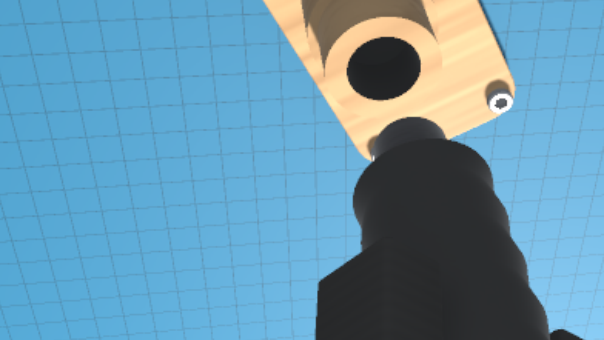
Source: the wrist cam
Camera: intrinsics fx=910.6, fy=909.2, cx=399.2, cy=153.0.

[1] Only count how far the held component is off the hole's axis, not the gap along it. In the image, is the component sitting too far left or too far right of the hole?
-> Right

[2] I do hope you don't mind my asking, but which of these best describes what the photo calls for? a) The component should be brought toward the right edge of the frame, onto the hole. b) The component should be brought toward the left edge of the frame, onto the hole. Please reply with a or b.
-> b
